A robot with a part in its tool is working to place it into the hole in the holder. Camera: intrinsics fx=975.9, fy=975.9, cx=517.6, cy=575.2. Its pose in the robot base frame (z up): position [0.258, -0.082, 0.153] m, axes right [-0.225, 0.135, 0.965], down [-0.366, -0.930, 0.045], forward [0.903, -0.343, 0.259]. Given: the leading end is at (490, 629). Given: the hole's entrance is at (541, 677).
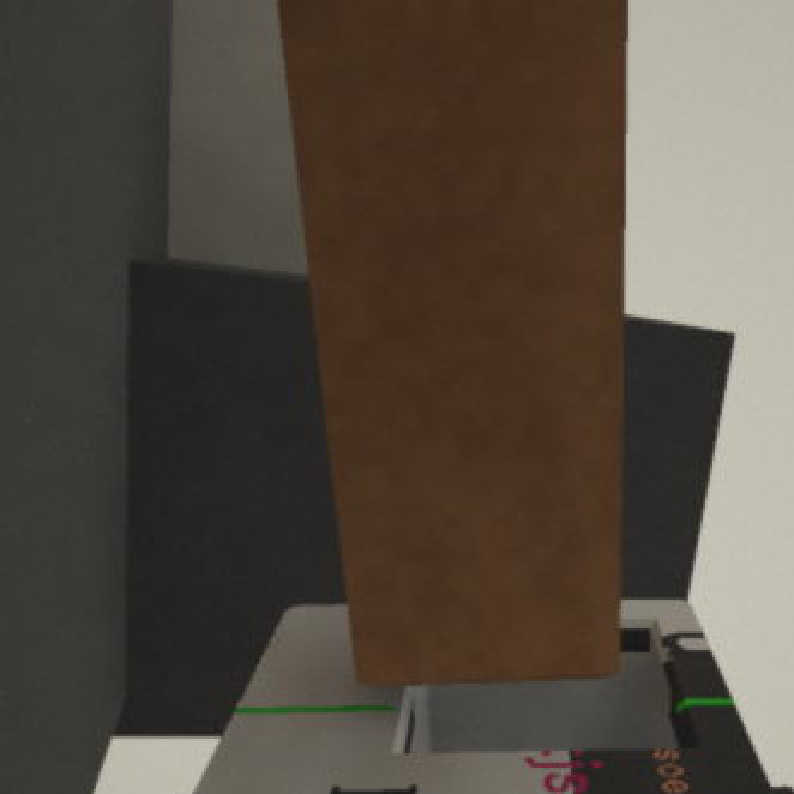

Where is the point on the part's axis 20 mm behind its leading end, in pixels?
(479, 412)
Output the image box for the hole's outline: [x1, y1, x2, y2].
[402, 621, 690, 748]
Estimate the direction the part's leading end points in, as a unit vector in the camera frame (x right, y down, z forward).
[0.03, 0.91, 0.41]
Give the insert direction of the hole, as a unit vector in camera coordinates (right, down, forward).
[0.01, 0.93, 0.38]
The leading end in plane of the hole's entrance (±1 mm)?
No
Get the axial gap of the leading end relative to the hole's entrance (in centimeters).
0.31
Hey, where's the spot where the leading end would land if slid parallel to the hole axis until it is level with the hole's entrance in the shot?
(490, 661)
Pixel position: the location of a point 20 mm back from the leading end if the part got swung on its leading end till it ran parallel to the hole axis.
(484, 410)
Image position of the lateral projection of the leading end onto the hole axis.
(541, 645)
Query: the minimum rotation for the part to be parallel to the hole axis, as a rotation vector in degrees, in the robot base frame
[2, 0, -2]
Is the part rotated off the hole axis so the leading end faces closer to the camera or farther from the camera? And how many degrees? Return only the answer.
2° farther
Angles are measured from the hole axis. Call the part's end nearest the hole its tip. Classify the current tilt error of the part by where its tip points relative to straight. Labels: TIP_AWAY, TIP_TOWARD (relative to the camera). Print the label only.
TIP_AWAY
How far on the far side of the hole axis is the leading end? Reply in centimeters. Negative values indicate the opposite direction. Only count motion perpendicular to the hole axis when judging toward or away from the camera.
0.33
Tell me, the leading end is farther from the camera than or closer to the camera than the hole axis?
Farther
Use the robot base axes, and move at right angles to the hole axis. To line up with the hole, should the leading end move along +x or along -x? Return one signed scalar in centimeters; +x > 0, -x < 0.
-0.42
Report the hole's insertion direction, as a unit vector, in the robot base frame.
[0.00, -0.99, 0.15]
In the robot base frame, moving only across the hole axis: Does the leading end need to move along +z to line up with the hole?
Yes
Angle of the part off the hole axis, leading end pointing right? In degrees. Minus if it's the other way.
1
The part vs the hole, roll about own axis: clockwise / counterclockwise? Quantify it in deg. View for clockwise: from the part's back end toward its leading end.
0°
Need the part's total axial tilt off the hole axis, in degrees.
2
